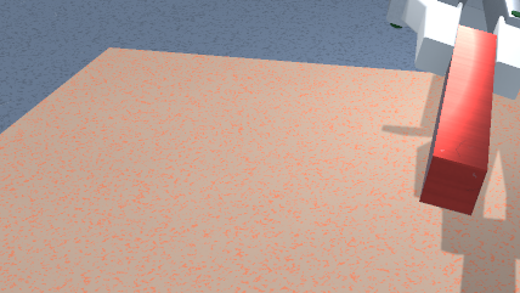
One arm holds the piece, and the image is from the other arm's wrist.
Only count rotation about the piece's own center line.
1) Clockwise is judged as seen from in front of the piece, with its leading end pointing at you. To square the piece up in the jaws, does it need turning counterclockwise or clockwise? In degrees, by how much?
Clockwise, 3°
